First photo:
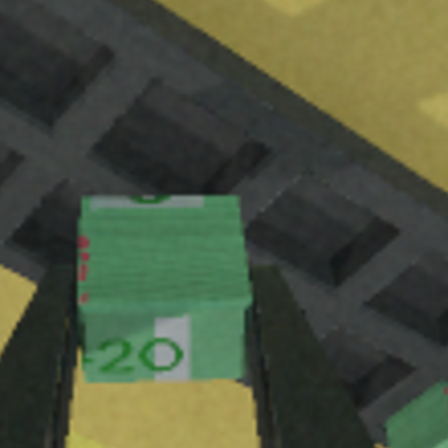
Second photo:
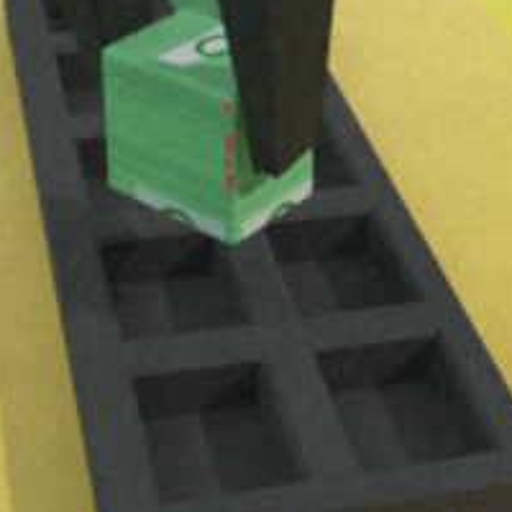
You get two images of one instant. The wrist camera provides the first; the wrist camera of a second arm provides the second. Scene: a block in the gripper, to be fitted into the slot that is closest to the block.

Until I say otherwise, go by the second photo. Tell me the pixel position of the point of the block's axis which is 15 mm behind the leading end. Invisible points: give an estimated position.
(209, 104)

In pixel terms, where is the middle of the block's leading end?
(210, 195)

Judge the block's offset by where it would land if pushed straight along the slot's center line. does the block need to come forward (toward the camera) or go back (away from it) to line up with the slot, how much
forward, 1.0 mm

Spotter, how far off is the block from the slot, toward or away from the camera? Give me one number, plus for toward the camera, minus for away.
-1.0 mm

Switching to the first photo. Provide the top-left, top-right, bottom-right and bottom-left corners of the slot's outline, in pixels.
(155, 81), (272, 154), (204, 220), (89, 154)

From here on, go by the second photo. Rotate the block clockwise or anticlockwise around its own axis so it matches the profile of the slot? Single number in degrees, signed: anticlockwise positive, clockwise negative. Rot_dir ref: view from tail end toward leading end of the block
-37.5

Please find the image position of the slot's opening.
(170, 278)

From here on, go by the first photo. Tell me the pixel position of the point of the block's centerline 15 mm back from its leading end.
(162, 302)

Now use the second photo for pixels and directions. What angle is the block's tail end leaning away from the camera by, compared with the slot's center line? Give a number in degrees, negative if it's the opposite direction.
1.3

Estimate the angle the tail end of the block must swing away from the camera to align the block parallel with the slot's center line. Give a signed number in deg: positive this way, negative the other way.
-1.3

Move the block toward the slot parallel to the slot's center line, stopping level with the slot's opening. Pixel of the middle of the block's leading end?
(210, 273)

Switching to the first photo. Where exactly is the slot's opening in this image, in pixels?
(181, 154)

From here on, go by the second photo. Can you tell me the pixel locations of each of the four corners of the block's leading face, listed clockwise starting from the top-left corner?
(118, 191), (189, 150), (302, 199), (233, 245)

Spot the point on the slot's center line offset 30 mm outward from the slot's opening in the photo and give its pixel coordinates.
(166, 105)

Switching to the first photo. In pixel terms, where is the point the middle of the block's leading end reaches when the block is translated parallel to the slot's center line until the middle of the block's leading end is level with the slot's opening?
(158, 177)

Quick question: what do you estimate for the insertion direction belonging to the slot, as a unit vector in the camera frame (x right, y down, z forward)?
[-0.01, -0.49, 0.87]

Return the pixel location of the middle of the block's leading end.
(159, 233)

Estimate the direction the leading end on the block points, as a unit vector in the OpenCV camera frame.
[-0.03, -0.50, 0.87]

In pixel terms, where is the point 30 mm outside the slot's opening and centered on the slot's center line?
(187, 282)

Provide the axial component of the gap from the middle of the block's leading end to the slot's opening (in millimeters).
14.2

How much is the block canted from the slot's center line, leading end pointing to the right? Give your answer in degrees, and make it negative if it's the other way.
-1.1
